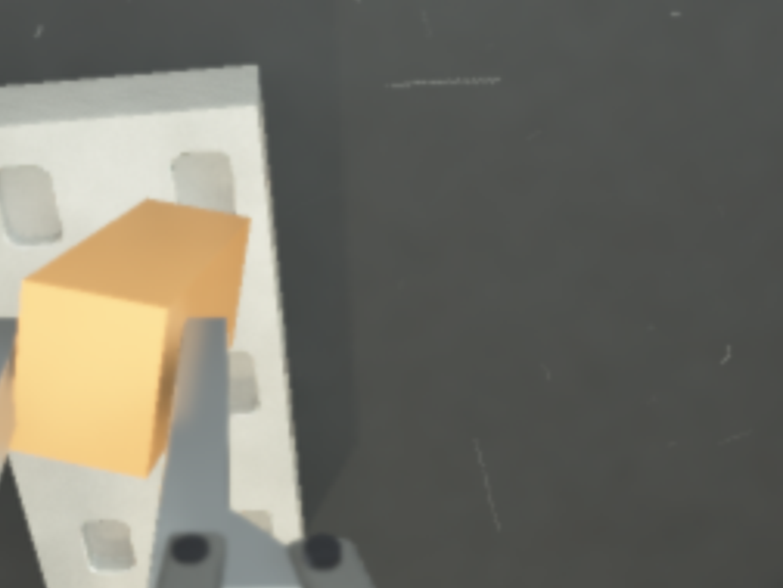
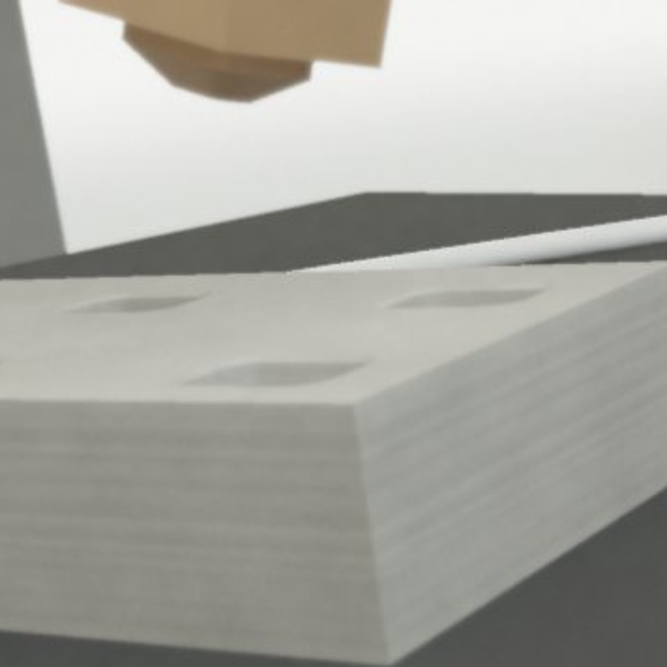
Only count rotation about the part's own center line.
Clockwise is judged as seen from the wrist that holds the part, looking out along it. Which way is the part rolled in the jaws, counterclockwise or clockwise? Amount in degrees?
Clockwise, 9°
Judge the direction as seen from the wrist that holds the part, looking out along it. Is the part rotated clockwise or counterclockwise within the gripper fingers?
Clockwise
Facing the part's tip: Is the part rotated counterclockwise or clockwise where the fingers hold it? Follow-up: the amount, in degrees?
Counterclockwise, 9°
